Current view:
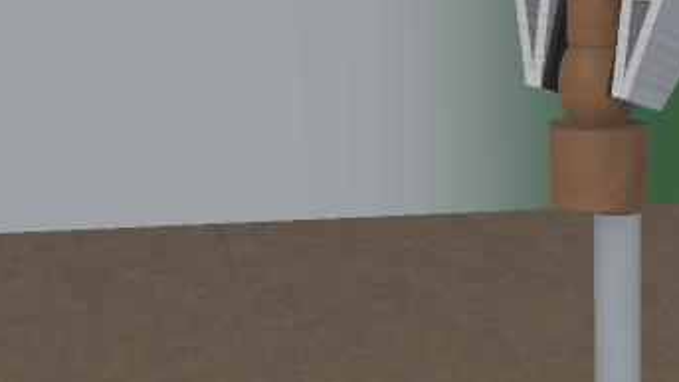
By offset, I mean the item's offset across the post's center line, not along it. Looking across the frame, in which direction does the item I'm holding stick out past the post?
To the left.

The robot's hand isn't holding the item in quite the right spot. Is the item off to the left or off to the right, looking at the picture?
It's off to the left.
